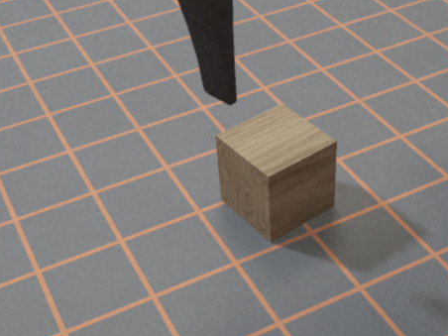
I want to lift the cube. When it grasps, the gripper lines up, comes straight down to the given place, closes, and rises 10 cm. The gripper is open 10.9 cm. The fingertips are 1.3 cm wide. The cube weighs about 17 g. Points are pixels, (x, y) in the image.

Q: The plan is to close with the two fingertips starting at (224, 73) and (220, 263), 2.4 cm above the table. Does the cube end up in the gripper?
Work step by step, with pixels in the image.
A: Way in: clear.
The fingers overlap it by 0.7 cm from their tips.
They meet a corner or a slope.
That's too steep for friction to hold.
Answer: No
